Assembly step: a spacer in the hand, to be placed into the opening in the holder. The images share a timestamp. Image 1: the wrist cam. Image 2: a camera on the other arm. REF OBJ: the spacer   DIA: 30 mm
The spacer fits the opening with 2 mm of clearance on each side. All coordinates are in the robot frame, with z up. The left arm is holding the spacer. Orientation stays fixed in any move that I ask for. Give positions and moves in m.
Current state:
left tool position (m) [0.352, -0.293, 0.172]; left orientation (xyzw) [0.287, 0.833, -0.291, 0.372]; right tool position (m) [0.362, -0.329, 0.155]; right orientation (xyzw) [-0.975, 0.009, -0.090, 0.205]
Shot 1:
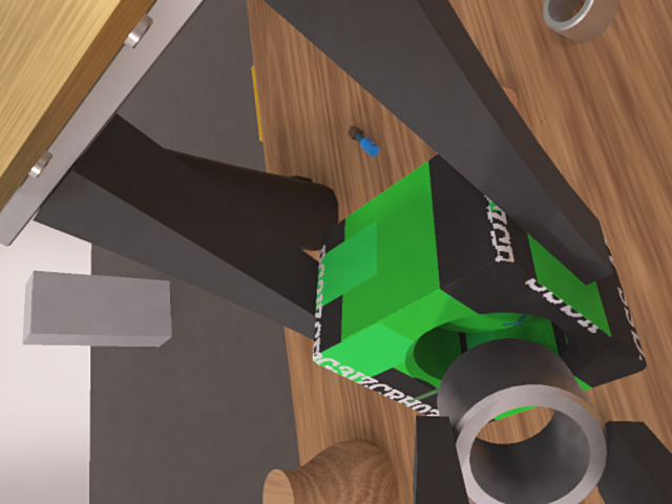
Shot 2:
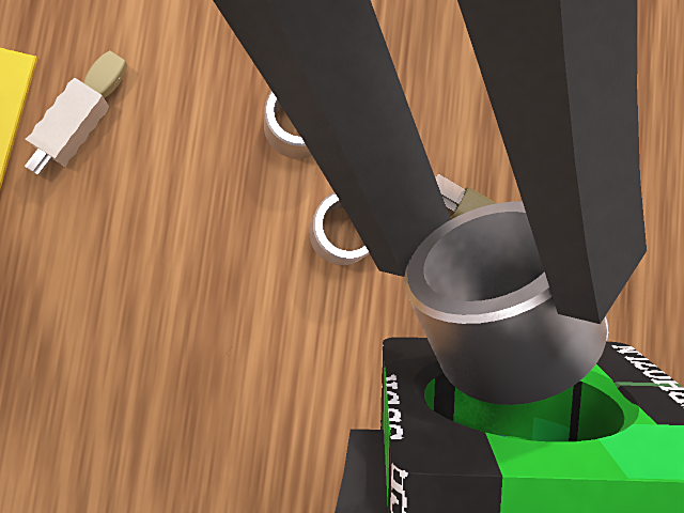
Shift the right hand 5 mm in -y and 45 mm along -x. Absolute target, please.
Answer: [0.317, -0.334, 0.155]
